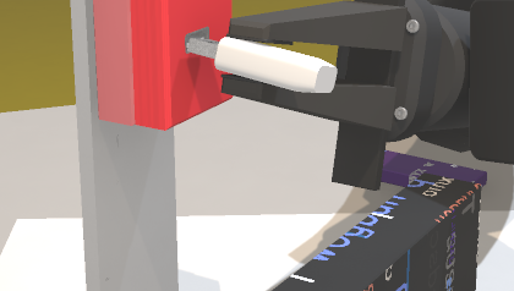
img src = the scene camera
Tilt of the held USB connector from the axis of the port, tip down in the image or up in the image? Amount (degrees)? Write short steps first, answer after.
Tip at (197, 45)
30 mm back along its center line: (278, 66)
If it were straight, that would be at (278, 57)
The difference has a component of 9.5 px down in the image
At about 3.24 px/mm, that's 9.5 / 3.24 = 2.9 mm
Its back end leans asin(2.9 / 30) = 6° that way, so its tip points up in the image
Answer: Up, 6 degrees
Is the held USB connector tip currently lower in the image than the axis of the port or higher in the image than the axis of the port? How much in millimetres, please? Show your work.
Tip at (197, 45), port at (197, 39)
Gap along the axis ≈ 1.4 mm
Pushed straight in, it lands at (194, 44)
Its miss has a component of 5.1 px down in the image
Scale that way ≈ 3.1 px/mm
Offset = 5.1 / 3.1 = 1.6 mm
Answer: Lower, 1.6 mm
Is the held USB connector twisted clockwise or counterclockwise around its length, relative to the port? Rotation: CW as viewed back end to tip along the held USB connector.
Clockwise
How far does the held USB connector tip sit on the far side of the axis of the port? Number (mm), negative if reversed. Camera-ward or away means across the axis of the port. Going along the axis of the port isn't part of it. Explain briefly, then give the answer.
Tip at (197, 45), port at (197, 39)
Gap along the axis ≈ 1.4 mm
Pushed straight in, it lands at (194, 44)
Its miss has a component of 2.6 px closer to the camera
Scale that way ≈ 1.7 px/mm
Offset = 2.6 / 1.7 = 1.5 mm
Answer: -1.5
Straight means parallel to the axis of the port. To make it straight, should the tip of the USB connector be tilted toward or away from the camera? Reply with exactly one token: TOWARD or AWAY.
AWAY
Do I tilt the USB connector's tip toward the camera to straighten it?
No.
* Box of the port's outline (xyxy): [185, 28, 208, 52]
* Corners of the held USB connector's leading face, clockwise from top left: (189, 37), (208, 39), (206, 52), (186, 51)
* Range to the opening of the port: 35.2 cm
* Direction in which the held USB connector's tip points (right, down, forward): [-0.86, -0.24, 0.46]
